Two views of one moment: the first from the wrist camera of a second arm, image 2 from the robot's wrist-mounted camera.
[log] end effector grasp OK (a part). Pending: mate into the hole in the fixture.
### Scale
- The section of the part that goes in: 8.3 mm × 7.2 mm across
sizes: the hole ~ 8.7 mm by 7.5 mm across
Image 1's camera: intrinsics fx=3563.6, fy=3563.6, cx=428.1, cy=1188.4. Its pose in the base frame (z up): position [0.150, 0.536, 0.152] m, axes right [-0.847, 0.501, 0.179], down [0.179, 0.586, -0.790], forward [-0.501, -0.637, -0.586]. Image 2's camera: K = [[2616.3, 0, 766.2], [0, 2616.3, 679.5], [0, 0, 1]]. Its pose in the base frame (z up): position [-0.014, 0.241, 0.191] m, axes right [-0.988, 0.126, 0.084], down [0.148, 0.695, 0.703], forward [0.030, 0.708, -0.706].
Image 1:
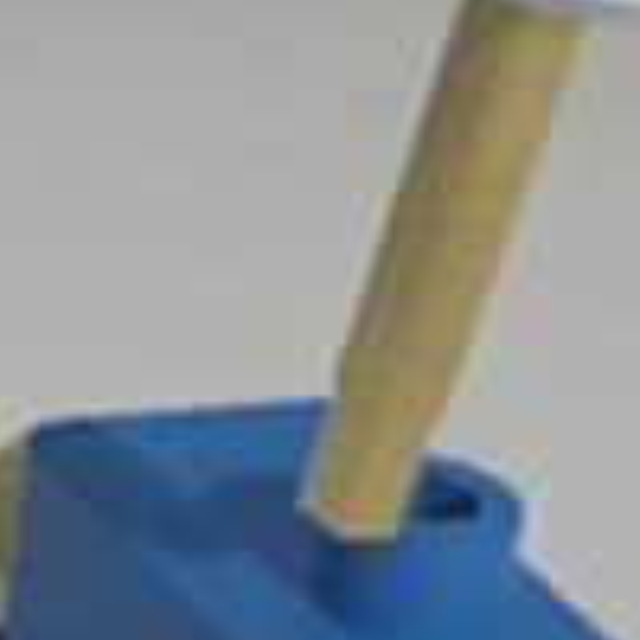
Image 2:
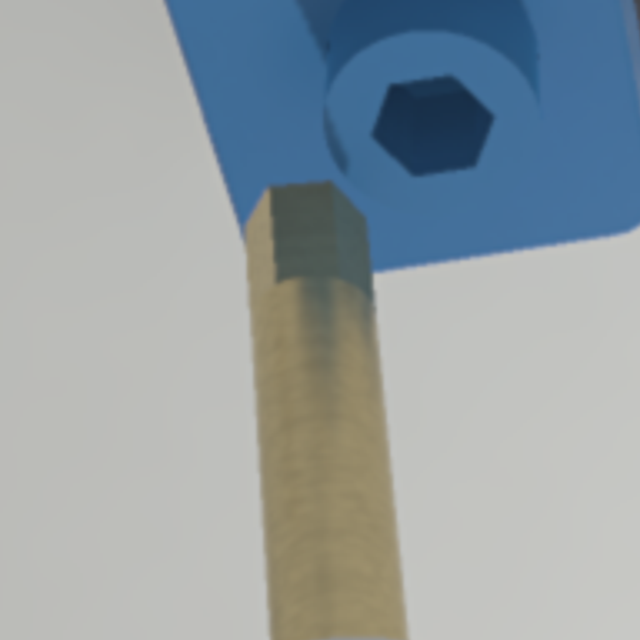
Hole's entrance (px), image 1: (428, 496)
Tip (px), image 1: (347, 512)
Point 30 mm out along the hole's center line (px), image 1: (506, 104)
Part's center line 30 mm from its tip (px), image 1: (478, 141)
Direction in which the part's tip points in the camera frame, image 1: [-0.30, 0.70, 0.65]
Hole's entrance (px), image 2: (432, 126)
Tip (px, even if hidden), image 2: (305, 217)
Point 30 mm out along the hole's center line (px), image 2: (429, 404)
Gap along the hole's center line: 1.8 mm
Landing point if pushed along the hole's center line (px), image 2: (306, 202)
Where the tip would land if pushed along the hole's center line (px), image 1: (343, 535)
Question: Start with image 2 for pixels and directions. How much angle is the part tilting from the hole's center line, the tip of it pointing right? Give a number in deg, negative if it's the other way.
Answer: -6
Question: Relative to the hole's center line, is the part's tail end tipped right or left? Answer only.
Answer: Right
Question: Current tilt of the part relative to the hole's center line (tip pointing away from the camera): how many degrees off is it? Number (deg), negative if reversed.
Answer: -8
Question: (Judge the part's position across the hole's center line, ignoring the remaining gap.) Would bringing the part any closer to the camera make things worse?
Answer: No
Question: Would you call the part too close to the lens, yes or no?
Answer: No
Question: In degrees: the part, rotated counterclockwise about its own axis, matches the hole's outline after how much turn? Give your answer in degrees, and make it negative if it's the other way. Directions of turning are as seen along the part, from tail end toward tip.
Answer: 8
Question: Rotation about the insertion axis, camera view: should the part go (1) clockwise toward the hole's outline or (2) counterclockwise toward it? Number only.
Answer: 2
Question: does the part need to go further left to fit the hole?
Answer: no
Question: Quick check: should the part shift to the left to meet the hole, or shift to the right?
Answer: It should shift to the right.
